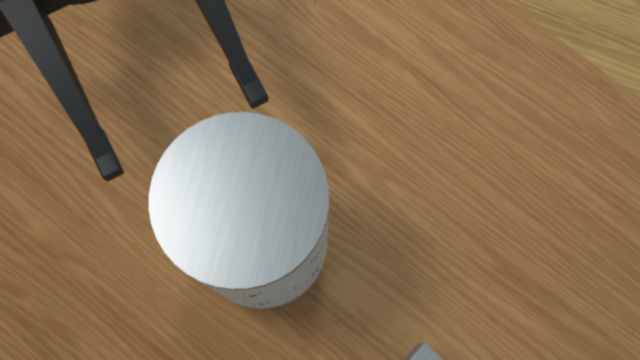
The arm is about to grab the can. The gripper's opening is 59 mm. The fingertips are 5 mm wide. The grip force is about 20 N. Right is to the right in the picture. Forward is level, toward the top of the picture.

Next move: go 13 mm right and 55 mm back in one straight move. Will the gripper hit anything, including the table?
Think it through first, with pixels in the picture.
Path of the gripper's tip: (187, 138) to (215, 272)
Height above the table: 88 mm to 88 mm
After 15 mm, a finger hits the can at (260, 140).
Answer: Yes.
